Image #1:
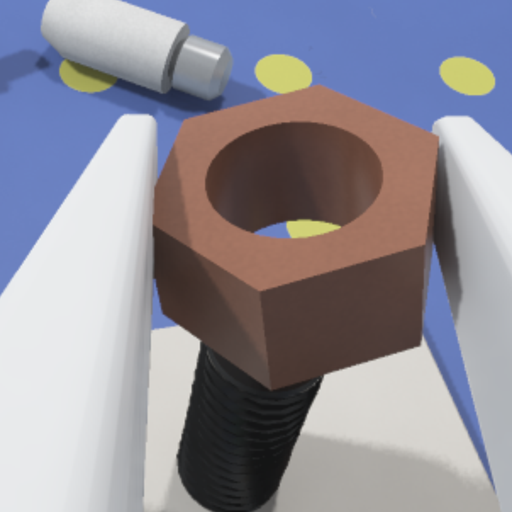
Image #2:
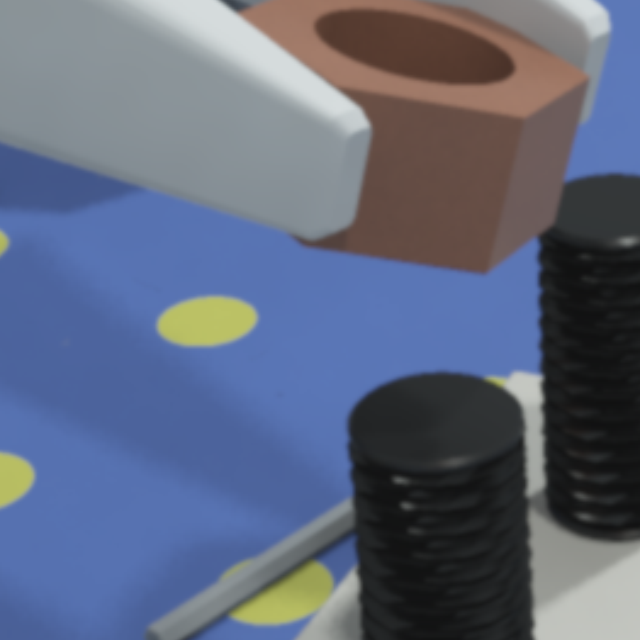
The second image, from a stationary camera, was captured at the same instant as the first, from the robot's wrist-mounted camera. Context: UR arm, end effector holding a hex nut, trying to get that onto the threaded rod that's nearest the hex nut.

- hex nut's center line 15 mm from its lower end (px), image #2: (411, 64)
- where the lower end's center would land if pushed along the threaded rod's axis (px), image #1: (269, 371)
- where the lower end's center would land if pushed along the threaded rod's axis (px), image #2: (395, 398)
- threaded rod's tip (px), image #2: (435, 414)
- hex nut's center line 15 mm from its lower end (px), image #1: (293, 188)
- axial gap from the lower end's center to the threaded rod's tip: 24 mm
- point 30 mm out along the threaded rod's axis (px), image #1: (307, 213)
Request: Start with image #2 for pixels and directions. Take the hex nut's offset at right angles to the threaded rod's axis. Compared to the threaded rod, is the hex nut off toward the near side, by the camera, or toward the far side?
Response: Toward the far side, 4 mm.
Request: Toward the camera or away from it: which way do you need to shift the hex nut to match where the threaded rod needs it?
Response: Toward
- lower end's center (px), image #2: (381, 198)
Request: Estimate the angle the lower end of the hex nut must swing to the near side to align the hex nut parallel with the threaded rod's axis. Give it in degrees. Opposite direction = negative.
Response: -4
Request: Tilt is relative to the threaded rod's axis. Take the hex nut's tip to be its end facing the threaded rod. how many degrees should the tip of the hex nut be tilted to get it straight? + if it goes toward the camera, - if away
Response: -4°
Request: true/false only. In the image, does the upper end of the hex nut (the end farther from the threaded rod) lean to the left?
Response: false
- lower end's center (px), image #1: (300, 276)
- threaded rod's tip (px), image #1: (268, 338)
